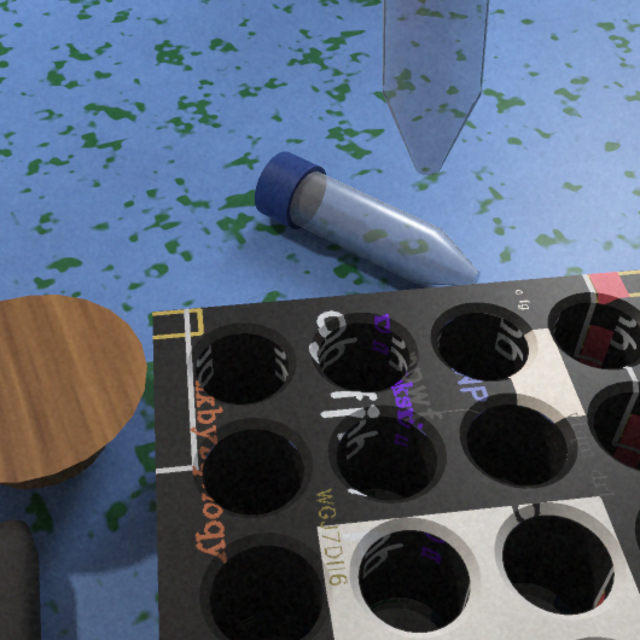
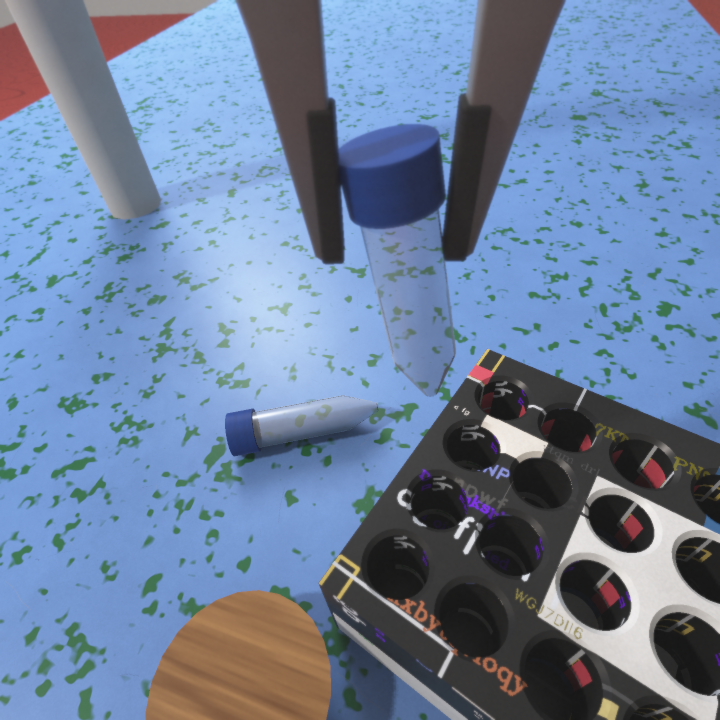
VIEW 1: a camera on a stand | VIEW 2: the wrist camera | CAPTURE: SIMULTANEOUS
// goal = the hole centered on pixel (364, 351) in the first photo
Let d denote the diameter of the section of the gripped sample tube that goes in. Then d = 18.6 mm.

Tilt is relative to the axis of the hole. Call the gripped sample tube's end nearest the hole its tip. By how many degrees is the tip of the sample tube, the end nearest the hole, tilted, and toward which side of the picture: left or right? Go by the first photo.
4° to the right
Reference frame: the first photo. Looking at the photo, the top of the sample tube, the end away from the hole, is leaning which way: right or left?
left
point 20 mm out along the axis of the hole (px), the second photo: (442, 470)
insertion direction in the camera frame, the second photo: [0.07, 0.67, 0.73]
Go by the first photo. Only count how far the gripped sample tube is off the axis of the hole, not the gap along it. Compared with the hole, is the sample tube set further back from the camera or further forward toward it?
Further back
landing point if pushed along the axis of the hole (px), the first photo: (410, 306)
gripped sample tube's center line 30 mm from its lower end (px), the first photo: (435, 19)
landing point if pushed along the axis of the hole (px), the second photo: (426, 456)
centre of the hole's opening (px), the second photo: (439, 499)
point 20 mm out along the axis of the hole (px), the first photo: (369, 286)
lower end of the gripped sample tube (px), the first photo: (427, 169)
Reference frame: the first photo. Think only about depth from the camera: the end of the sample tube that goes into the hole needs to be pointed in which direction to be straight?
Away from the camera
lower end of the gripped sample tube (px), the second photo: (430, 391)
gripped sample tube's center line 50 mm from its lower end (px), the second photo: (405, 254)
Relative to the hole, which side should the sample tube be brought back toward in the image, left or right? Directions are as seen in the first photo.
Left
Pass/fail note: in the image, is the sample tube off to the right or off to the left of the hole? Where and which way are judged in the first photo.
Off to the right
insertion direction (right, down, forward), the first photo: [0.00, 0.68, 0.73]
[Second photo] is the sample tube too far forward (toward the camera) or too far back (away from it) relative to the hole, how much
too far back, 16.8 mm
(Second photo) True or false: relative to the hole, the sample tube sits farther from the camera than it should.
True
